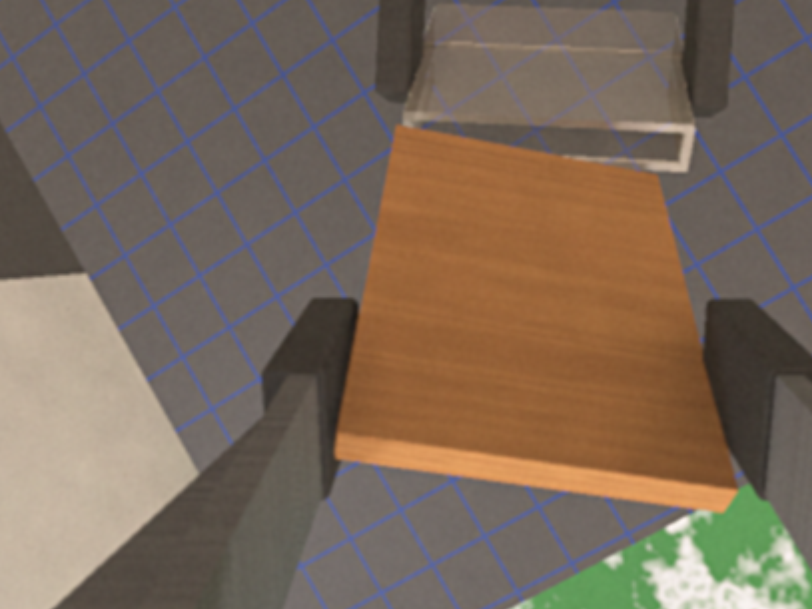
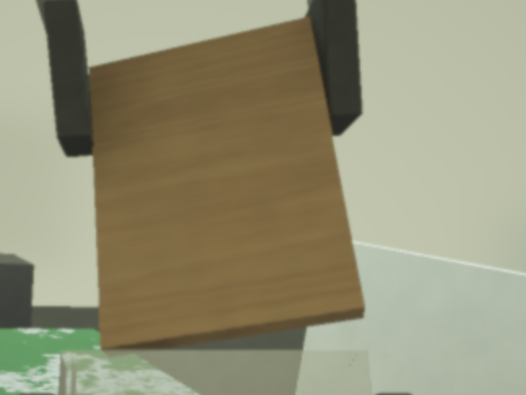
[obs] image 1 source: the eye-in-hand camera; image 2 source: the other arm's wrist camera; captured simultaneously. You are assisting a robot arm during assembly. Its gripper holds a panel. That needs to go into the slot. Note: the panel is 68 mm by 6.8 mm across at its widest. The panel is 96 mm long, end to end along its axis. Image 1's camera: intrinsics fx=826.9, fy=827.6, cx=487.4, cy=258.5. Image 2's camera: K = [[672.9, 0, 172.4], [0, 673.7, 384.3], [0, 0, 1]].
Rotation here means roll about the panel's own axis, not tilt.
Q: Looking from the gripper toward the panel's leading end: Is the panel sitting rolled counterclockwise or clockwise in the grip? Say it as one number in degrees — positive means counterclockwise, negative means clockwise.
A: -11.6

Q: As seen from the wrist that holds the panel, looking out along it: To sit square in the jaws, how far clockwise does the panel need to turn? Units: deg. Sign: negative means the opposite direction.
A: -11.6

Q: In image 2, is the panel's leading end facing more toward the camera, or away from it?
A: toward

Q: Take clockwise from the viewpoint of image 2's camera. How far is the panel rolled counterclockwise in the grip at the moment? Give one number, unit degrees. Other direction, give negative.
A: +11.6

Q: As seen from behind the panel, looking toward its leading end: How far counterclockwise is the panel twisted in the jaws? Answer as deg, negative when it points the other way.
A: -11.6
